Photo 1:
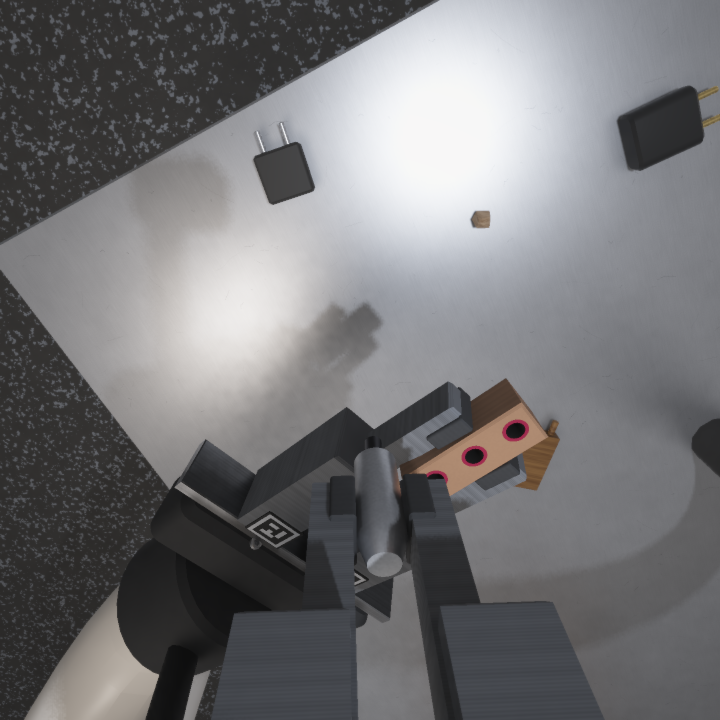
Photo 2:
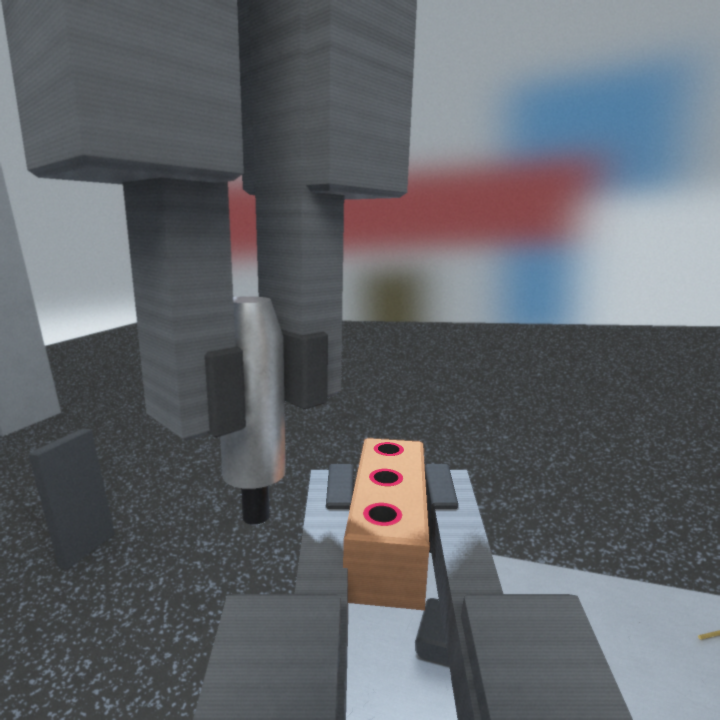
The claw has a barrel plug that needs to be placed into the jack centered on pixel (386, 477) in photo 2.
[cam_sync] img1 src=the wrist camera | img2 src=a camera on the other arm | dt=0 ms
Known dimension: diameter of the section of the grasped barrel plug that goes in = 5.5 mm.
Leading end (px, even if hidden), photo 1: x=372, y=441
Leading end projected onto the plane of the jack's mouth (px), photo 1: x=372, y=441
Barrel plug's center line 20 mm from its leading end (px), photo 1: x=377, y=486
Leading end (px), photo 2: x=256, y=519
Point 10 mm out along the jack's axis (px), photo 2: x=387, y=439
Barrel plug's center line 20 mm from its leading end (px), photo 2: x=252, y=430
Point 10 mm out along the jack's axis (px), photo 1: x=482, y=477
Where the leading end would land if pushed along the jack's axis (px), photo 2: x=256, y=520
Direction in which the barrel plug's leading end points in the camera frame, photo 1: [-0.03, -0.45, 0.89]
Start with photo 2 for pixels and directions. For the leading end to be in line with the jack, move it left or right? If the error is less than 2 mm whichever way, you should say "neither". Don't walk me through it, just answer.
Right
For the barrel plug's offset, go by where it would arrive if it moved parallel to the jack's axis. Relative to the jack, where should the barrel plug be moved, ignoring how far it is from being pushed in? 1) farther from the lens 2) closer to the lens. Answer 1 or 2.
1
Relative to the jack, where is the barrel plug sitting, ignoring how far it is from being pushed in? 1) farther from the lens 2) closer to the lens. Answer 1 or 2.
2
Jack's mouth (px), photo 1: x=474, y=456
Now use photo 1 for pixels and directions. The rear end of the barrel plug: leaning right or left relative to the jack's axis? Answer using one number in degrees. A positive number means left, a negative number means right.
0
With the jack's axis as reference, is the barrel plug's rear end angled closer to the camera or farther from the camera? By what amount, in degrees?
0°
